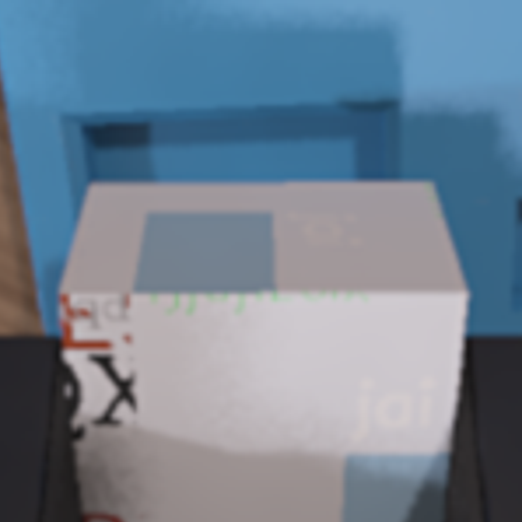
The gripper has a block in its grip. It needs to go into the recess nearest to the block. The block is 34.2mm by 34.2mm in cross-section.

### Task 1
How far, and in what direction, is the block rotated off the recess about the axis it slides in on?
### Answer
3 degrees clockwise
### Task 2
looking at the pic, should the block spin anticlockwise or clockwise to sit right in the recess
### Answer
anticlockwise
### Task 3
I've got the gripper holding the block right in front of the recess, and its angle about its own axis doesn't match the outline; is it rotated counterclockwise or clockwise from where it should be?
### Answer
It's rotated 3° clockwise from where it should be.
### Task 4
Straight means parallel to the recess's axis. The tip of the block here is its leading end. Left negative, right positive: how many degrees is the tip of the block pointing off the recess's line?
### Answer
-3°
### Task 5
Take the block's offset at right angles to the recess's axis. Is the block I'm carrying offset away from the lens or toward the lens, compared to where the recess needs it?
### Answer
It's offset toward the lens.
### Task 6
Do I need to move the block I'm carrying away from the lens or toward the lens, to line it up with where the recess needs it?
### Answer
I need to move it away from the lens.
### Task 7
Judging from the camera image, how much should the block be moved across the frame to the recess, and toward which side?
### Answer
3.3 mm toward the left
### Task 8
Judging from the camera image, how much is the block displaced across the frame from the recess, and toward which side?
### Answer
3.3 mm toward the right
